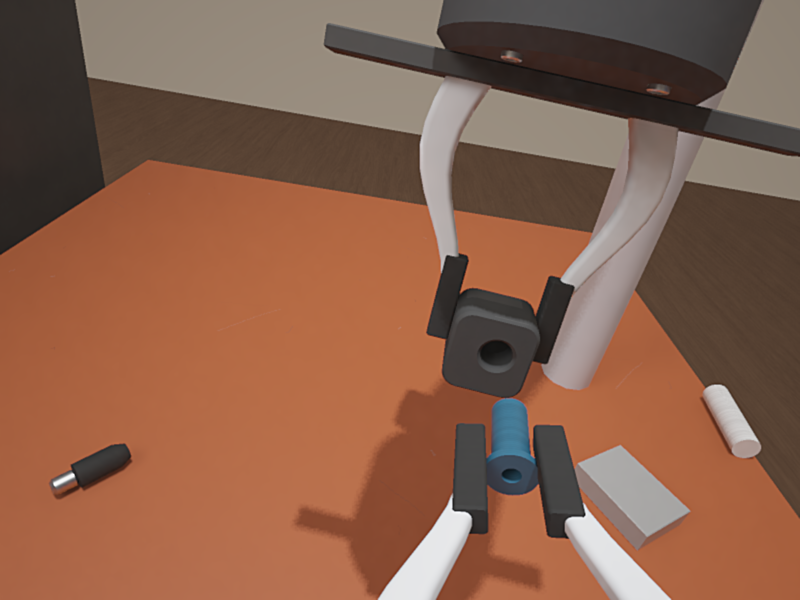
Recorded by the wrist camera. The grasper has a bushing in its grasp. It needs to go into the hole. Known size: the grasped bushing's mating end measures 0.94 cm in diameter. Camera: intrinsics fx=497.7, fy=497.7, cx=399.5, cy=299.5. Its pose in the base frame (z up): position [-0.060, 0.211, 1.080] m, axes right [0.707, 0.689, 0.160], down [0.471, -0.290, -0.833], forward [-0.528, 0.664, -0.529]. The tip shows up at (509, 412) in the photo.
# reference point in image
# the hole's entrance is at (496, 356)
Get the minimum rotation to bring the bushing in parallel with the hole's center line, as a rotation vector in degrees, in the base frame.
[-2, -2, 1]
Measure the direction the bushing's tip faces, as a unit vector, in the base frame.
[-0.55, 0.83, -0.06]
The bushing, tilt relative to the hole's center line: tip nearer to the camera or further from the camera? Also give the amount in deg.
Nearer, 2°
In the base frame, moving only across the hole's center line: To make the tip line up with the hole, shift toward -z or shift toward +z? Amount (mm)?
+z, 5 mm
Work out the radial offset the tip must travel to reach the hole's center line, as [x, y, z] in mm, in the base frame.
[-3.9, -2.0, 5.3]
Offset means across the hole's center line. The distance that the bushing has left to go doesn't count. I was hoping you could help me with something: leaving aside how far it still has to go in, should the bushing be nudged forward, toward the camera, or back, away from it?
forward
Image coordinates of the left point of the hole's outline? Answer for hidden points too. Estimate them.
(480, 357)
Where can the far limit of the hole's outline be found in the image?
(497, 370)
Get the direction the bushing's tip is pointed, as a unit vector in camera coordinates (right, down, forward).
[0.17, -0.46, 0.87]
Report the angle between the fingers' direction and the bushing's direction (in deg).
4°
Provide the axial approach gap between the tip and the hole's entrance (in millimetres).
19 mm
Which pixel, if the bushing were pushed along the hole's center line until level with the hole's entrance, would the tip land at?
(506, 374)
